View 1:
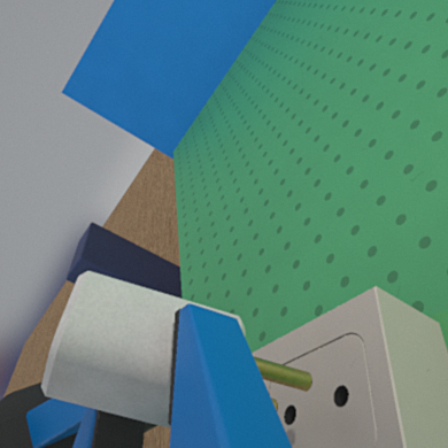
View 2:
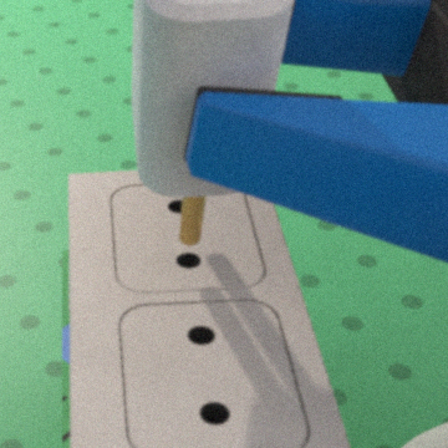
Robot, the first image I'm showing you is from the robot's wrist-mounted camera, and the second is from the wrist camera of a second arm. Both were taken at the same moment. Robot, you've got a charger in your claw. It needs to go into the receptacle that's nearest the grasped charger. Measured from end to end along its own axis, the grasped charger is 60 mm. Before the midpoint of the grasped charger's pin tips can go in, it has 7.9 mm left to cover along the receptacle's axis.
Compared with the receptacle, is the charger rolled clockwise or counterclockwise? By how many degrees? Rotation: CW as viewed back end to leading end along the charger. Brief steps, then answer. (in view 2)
Across its leading end, its midline runs from (175, 202) to (195, 202)
Matched to the receptacle, that would run from (175, 202) to (195, 202)
So it's rolled about 0°
=> 0°
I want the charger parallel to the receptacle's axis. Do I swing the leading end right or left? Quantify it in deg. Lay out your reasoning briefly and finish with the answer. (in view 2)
Leading end at (185, 202)
30 mm back along its center line: (196, 94)
If it were straight, that would be at (190, 70)
The difference has a component of 7.1 px right
At about 5.54 px/mm, that's 7.1 / 5.54 = 1.3 mm
Its back end leans asin(1.3 / 30) = 2° that way, so its leading end points left
=> right, 2°
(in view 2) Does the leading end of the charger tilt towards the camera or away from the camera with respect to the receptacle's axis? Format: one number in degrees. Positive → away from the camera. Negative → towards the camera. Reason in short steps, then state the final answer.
Leading end at (185, 202)
30 mm back along its center line: (196, 94)
If it were straight, that would be at (190, 70)
The difference has a component of 19.7 px towards the camera
At about 2.65 px/mm, that's 19.7 / 2.65 = 7.4 mm
Its back end leans asin(7.4 / 30) = 14° that way, so its leading end points away from the camera
=> 14
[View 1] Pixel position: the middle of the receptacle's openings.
(314, 405)
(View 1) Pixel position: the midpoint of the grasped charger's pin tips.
(291, 395)
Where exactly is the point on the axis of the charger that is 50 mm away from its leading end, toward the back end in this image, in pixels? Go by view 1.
(102, 343)
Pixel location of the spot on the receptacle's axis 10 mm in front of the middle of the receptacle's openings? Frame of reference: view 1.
(285, 392)
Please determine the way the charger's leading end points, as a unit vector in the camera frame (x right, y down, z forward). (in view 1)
[0.94, 0.32, 0.14]
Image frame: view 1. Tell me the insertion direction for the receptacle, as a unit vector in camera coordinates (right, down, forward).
[0.82, 0.49, 0.29]
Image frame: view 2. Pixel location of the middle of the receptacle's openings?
(183, 232)
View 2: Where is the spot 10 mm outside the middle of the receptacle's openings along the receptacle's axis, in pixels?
(185, 194)
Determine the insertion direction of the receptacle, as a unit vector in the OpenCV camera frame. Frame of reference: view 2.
[0.06, 0.74, 0.67]
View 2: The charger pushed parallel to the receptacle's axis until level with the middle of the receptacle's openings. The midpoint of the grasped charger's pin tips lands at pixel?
(184, 232)
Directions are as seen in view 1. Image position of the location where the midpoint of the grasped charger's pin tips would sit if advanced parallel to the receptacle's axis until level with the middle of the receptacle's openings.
(314, 406)
